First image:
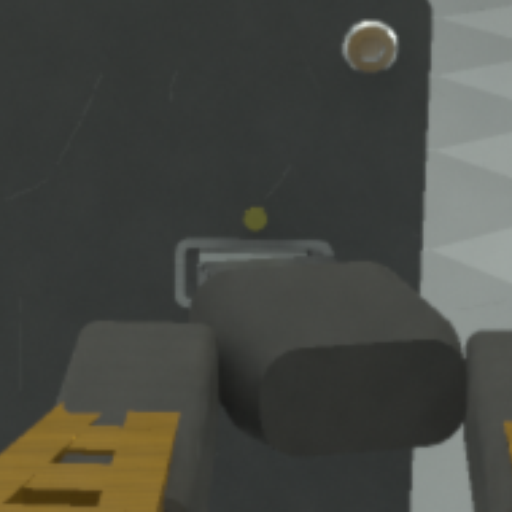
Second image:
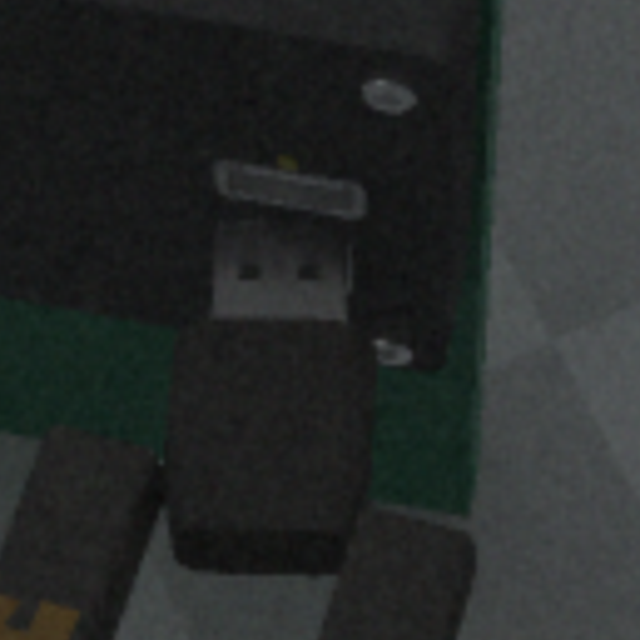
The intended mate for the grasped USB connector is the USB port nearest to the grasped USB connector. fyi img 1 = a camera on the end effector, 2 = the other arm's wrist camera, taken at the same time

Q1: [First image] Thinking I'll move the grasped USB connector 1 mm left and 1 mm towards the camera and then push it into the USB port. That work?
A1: No. That move goes the wrong way. Tilt the grasped USB connector's back end 9.9° left and 5.4° away from the camera, pivoting on its tip. Move the grasped USB connector 1 mm left and 1 mm away from the camera. Then guide it straight in.

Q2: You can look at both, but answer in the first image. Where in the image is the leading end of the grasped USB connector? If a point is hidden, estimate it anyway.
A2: (265, 283)

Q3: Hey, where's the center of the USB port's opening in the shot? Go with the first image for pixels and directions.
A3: (253, 274)

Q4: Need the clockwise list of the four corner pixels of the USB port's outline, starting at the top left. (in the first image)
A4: (185, 247), (323, 249), (321, 300), (184, 298)

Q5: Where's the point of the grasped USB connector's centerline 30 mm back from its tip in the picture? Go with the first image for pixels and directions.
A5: (354, 385)

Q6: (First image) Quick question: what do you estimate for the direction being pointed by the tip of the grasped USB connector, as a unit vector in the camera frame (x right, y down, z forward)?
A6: [-0.18, -0.03, 0.98]

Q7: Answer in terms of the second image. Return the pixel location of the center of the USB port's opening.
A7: (289, 189)

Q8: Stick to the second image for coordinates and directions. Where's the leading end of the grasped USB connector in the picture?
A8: (284, 234)

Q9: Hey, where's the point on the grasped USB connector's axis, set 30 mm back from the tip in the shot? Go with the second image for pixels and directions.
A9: (263, 521)

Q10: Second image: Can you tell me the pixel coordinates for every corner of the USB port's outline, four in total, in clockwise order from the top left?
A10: (223, 164), (354, 187), (355, 213), (226, 190)

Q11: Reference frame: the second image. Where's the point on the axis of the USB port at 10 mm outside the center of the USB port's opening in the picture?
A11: (266, 283)

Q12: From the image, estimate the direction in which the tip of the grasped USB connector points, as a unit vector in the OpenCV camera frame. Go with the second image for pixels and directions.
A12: [0.04, -0.80, 0.60]

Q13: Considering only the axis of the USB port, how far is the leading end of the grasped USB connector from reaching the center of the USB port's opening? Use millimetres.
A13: 5 mm

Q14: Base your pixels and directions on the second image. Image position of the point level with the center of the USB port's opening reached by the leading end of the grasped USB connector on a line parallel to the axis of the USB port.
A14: (297, 184)

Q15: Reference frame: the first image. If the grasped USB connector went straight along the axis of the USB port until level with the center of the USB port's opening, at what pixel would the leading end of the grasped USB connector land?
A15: (262, 261)
